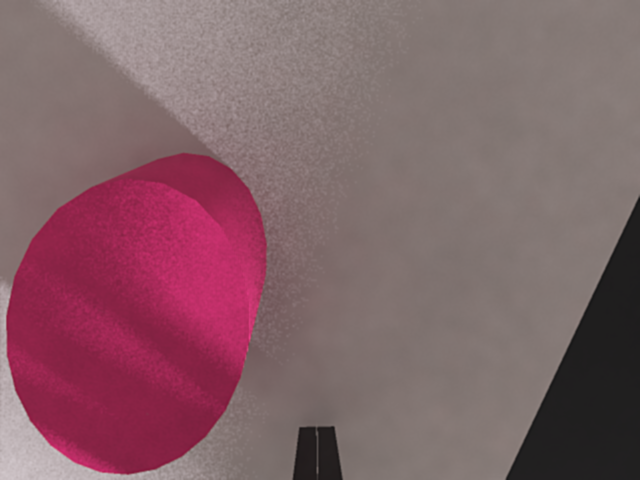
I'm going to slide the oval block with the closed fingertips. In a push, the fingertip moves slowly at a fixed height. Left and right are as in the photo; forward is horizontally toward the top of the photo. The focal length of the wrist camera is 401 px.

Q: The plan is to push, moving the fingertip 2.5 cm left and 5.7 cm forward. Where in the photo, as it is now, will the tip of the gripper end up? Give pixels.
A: [235, 296]

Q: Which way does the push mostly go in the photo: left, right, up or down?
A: up

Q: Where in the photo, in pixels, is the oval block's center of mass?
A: [156, 307]

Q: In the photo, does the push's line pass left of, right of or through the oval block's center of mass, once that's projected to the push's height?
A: Right of it

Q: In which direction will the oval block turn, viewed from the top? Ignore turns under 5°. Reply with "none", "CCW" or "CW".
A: CCW

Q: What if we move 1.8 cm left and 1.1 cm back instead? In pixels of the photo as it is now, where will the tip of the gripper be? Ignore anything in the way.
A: [267, 460]
